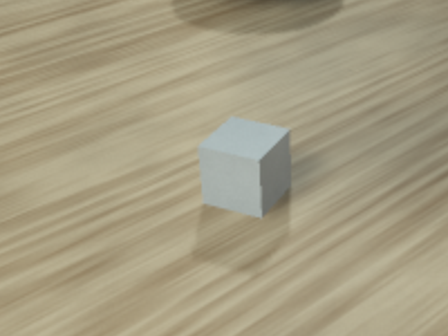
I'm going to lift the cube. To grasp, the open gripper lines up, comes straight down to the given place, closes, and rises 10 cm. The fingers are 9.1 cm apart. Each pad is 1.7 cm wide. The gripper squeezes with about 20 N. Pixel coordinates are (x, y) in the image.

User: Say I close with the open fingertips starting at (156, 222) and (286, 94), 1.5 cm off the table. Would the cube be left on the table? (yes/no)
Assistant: no
